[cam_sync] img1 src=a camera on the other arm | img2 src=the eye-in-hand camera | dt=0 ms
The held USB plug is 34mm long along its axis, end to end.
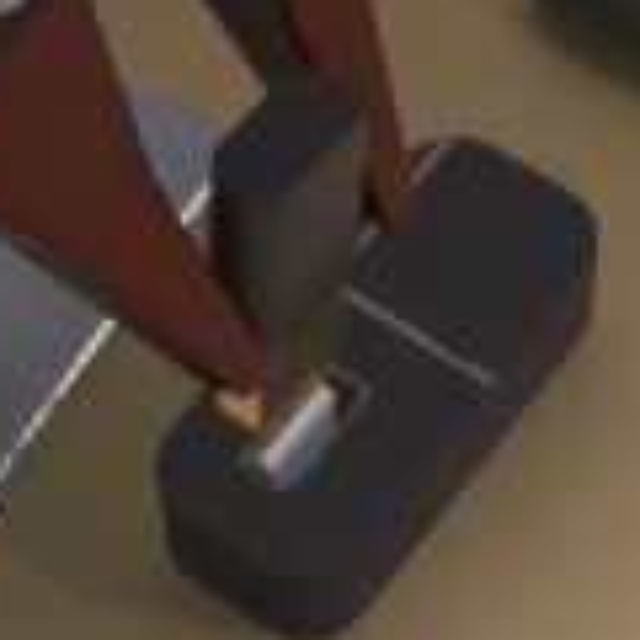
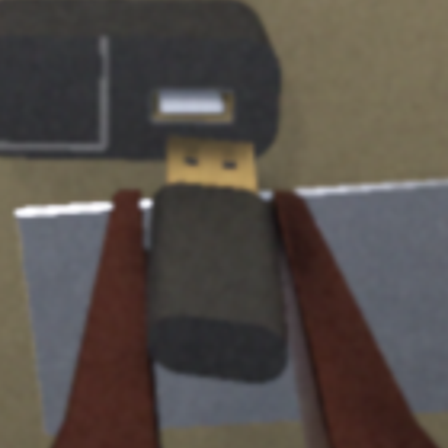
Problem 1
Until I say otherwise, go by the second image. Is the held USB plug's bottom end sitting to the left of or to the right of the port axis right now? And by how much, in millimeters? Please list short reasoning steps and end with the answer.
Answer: Tip at (208, 152), port at (192, 106)
Gap along the axis ≈ 9.7 mm
Pushed straight in, it lands at (199, 113)
Its miss has a component of 5.3 px right
Scale that way ≈ 6.39 px/mm
Offset = 5.3 / 6.39 = 0.8 mm
Answer: 0.8 mm right
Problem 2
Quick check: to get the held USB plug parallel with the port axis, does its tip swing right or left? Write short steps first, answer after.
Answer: Tip at (208, 152)
30 mm back along its center line: (215, 320)
If it were straight, that would be at (247, 322)
The difference has a component of 30.4 px left
At about 8.99 px/mm, that's 30.4 / 8.99 = 3.4 mm
Its rear end leans asin(3.4 / 30) = 7° that way, so its tip points right
Answer: left
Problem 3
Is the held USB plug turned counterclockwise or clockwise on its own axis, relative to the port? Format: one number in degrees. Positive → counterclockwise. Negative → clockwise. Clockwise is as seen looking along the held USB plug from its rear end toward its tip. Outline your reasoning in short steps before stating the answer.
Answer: Across its tip, its midline runs from (167, 148) to (250, 156)
Matched to the port, that would run from (167, 148) to (250, 155)
So it's rolled about 1° clockwise
Answer: -1
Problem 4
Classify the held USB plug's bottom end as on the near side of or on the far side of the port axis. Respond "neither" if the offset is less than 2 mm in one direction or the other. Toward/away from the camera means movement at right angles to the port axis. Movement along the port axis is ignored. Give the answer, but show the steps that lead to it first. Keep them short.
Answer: The second image: tip at (208, 152), port at (192, 106)
The first image: tip at (279, 376), port at (303, 426)
Let g be the gap along the axis, d the offset away from the second image's camera, and s the offset to the right in the second image
s ≈ 0.8 mm
In the second image it looks 6.5 mm out along the axis: 0.55 g + 0.84 d = 6.5
In the first image it looks -1.7 mm across the axis (right is positive): -0.88 d - 0.47 s = -1.7
Solving: g = 9.5 mm, d = 1.5 mm
Answer: neither
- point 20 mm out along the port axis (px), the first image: (293, 314)
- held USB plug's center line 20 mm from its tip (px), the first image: (284, 238)
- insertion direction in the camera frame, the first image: [-0.01, 0.53, 0.85]
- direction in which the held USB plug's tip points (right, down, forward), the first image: [-0.08, 0.60, 0.79]
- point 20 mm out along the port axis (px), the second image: (211, 192)
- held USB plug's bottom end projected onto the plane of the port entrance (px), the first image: (284, 428)
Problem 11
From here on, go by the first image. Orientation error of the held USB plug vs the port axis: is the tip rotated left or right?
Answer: left
